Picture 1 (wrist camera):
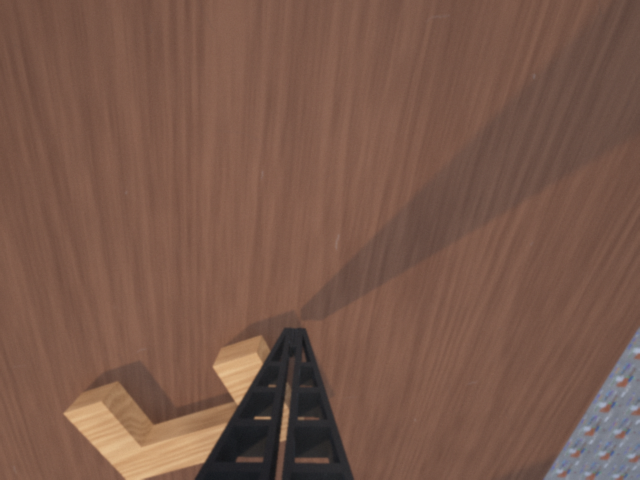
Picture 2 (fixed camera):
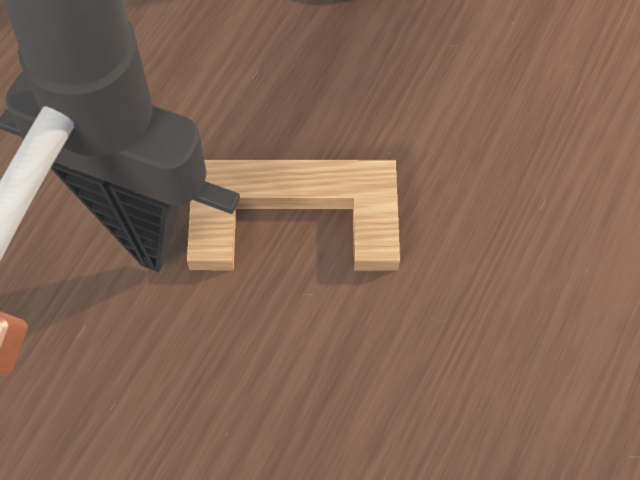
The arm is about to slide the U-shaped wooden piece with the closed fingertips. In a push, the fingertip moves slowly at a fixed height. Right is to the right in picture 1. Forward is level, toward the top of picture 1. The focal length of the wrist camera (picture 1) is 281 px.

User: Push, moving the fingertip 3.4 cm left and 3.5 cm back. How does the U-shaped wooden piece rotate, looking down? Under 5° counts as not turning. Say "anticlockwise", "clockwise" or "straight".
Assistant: straight

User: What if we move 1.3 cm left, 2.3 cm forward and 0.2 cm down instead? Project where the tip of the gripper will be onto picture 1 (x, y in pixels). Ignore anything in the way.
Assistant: [269, 295]

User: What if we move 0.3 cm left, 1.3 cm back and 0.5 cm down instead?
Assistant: [290, 345]

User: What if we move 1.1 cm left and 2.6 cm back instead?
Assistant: [277, 370]

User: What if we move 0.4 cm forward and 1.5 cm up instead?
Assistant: [292, 347]
